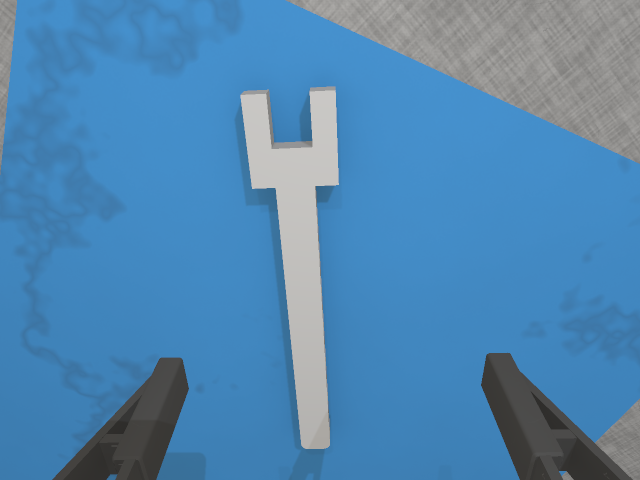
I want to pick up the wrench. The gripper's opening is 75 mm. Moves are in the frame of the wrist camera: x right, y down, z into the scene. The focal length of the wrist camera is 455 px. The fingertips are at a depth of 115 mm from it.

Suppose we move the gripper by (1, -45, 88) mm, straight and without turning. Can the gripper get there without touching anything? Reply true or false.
false

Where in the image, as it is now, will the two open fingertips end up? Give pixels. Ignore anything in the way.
(246, 216) and (414, 212)

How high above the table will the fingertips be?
-8 mm
